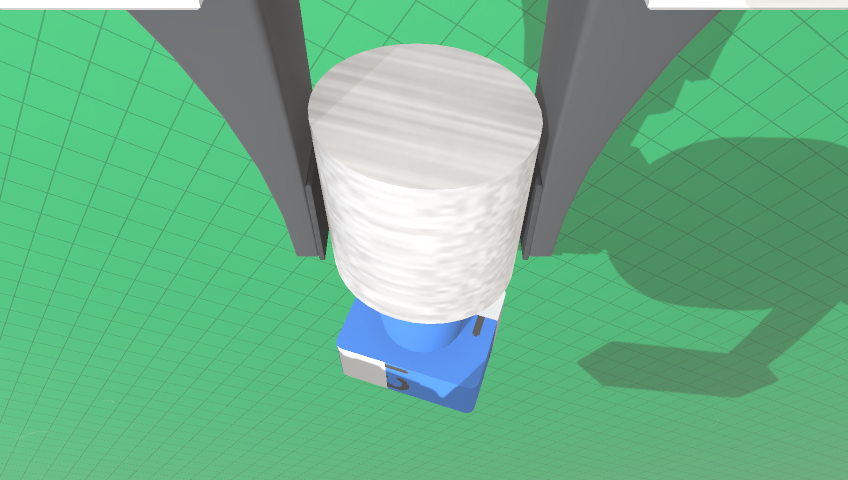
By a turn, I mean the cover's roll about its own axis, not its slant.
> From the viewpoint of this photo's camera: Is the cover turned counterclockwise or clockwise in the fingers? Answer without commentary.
clockwise
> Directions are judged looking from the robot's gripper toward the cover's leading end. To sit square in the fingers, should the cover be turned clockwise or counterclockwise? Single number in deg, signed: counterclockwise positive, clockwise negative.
18.4
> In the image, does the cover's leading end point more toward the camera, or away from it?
away
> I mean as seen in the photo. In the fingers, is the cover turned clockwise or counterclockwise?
clockwise
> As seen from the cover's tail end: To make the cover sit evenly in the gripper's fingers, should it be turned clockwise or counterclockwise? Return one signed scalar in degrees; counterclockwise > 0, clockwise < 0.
18.4
